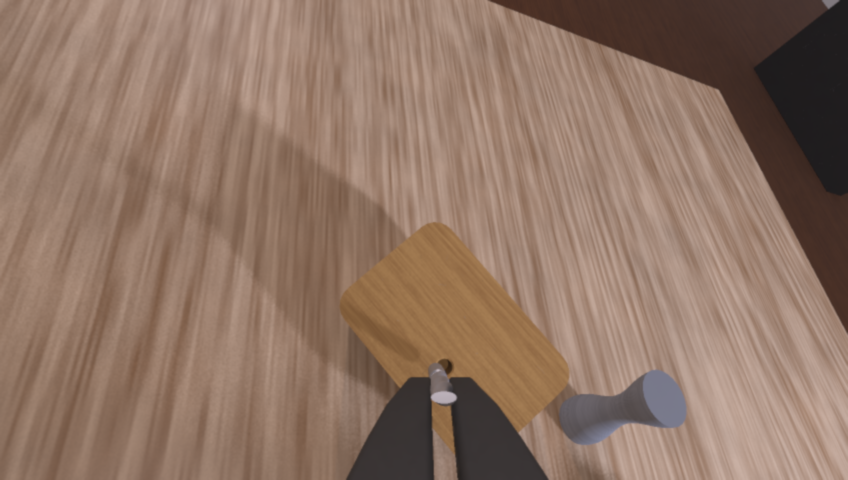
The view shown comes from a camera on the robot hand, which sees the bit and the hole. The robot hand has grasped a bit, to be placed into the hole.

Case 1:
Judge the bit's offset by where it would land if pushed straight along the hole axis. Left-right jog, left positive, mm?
-4 mm

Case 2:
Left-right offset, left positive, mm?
4 mm

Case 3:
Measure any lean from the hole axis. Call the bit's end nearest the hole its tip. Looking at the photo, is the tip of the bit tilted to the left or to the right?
To the right.

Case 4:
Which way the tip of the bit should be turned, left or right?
It should be turned to the left.

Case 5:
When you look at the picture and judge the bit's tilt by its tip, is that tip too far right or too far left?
The tip is too far right.

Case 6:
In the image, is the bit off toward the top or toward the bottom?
Bottom
